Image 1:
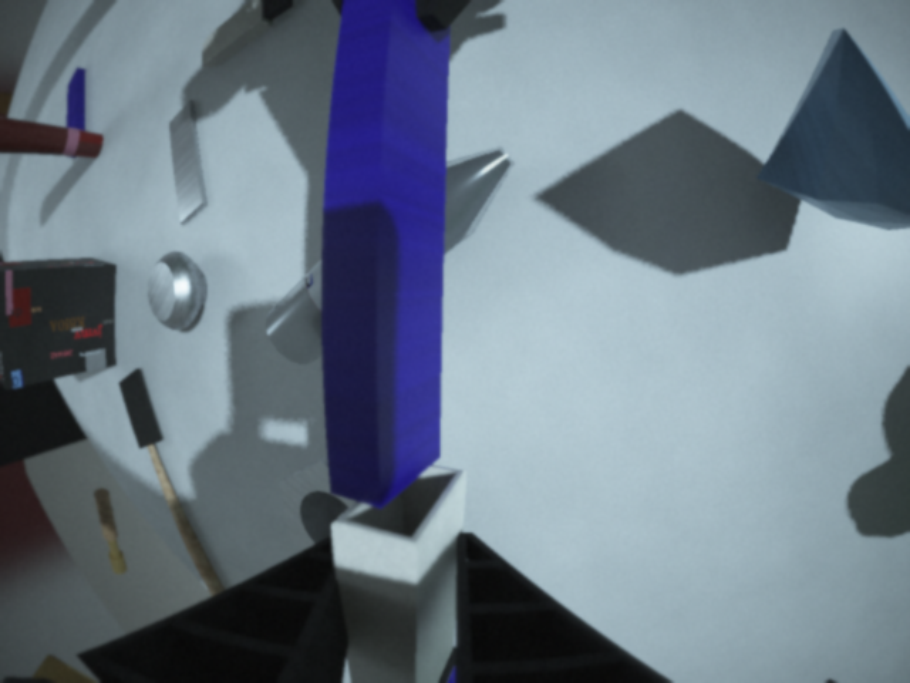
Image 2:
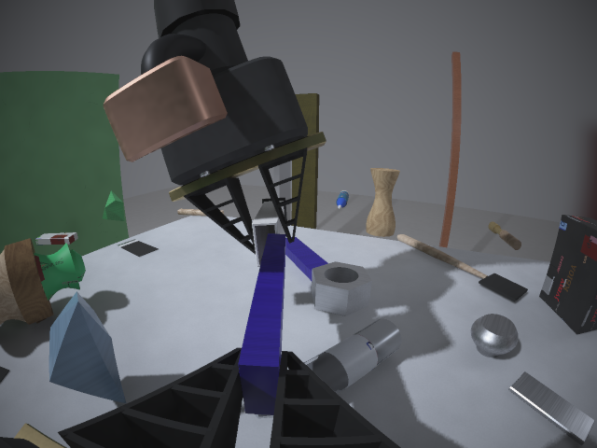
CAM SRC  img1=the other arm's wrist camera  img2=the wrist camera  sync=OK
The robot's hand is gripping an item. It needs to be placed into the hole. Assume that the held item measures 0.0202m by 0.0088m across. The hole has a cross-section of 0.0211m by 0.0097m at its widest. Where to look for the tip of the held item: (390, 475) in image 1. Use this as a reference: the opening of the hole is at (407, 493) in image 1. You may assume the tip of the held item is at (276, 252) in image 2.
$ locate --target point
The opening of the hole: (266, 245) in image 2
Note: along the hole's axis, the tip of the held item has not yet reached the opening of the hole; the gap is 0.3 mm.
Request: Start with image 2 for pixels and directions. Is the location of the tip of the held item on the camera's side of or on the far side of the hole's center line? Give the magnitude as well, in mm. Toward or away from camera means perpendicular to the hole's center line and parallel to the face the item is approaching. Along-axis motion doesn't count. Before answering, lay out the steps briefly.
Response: Image 2: tip at (276, 252), hole at (266, 245)
Image 1: tip at (390, 475), hole at (407, 493)
Let g be the gap along the axis, d the offset away from image 2's camera, and s the offset to the right in image 2
s ≈ 5.8 mm
In image 2 it looks 2.0 mm out along the axis: 0.4 g + 0.92 d - 0.05 s = 2.0
In image 1 it looks 3.0 mm out along the axis: 0.87 g + 0.37 d + 0.32 s = 3.0
Solving: g = 0.3 mm, d = 2.4 mm
=> 2.4 mm to the far side
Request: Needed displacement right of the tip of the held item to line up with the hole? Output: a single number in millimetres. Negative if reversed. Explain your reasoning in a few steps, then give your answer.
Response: Tip at (276, 252), hole at (266, 245)
Gap along the axis ≈ 0.3 mm
Pushed straight in, it lands at (276, 252)
Its miss has a component of 11.6 px right
Scale that way ≈ 2.01 px/mm
Offset = 11.6 / 2.01 = 5.8 mm
=> -5.8
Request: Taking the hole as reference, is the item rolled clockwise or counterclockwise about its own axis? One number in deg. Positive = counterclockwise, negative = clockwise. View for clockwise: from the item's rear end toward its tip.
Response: -6
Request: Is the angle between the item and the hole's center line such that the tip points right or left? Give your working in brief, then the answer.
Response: Tip at (276, 252)
50 mm back along its center line: (269, 311)
If it were straight, that would be at (264, 311)
The difference has a component of 4.8 px right
At about 2.96 px/mm, that's 4.8 / 2.96 = 1.6 mm
Its rear end leans asin(1.6 / 50) = 2° that way, so its tip points left
=> Left
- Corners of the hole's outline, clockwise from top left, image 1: (343, 519), (404, 461), (457, 471), (411, 537)
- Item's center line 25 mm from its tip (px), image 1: (388, 319)
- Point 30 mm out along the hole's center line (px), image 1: (413, 289)
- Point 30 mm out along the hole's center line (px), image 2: (257, 273)
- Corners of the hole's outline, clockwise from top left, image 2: (254, 225), (274, 224), (278, 264), (259, 264)
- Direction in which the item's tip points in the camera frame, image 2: [-0.02, -0.30, 0.95]
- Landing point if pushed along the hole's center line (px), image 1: (390, 476)
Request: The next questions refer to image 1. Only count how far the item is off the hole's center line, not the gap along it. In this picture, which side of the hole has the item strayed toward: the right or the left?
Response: It has strayed toward the left.
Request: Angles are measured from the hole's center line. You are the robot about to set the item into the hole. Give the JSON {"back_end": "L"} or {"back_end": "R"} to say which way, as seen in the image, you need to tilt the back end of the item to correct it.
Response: {"back_end": "R"}
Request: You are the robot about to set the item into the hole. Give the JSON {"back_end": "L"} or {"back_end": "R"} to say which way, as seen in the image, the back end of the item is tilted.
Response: {"back_end": "L"}
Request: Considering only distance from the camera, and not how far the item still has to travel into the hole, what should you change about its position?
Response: Move it closer to the camera
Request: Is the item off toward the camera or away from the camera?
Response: away from the camera
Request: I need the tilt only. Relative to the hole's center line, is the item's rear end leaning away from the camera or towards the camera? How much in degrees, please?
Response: 1° away
